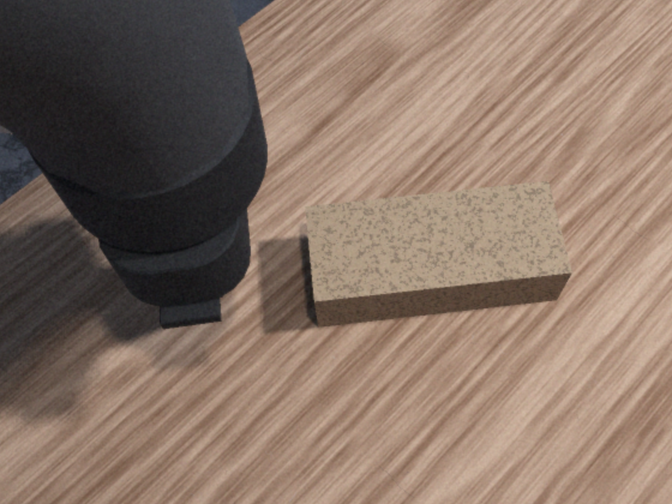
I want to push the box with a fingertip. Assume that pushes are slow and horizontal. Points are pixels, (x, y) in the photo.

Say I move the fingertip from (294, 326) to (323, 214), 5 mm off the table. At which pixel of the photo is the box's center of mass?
(433, 254)

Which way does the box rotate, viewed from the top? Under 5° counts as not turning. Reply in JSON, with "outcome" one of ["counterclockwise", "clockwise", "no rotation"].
{"outcome": "clockwise"}
